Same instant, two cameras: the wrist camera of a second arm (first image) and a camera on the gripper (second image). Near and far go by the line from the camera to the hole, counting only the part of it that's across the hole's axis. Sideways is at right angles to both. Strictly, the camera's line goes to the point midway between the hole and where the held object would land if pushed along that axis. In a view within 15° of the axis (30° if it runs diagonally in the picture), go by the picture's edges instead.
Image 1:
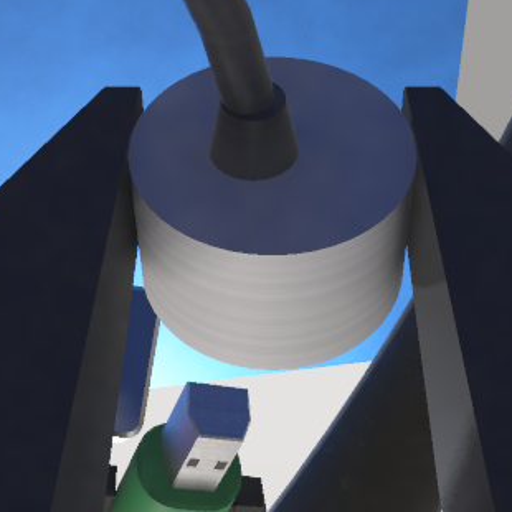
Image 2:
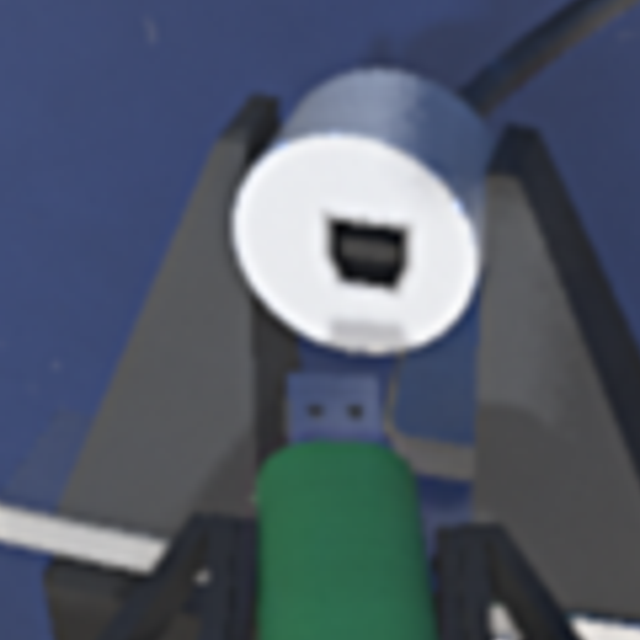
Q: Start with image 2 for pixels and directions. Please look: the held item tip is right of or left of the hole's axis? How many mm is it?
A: Right, 4 mm
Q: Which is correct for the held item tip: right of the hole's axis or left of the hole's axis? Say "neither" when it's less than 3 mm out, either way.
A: Right
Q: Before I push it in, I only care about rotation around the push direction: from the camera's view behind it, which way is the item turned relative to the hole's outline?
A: Clockwise
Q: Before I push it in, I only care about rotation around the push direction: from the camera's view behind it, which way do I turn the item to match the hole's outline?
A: Counterclockwise
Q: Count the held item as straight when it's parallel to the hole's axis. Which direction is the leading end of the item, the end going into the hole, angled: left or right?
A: left
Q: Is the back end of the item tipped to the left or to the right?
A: right
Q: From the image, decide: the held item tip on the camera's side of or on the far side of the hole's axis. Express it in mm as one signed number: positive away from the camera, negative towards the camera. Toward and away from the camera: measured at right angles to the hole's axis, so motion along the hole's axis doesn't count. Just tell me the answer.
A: -3
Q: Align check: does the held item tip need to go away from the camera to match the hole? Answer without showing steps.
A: Yes
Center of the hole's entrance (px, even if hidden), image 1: [255, 263]
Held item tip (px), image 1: [220, 410]
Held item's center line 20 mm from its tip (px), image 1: [173, 495]
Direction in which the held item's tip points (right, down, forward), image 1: [0.34, -0.77, -0.54]
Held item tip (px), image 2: [329, 404]
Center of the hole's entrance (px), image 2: [367, 254]
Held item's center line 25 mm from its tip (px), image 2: [344, 592]
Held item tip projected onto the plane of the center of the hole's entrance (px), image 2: [410, 248]
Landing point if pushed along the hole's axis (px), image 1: [211, 252]
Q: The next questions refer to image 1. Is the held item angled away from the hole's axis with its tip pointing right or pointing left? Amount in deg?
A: Right, 20°
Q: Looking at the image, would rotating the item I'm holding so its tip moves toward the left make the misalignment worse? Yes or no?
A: No
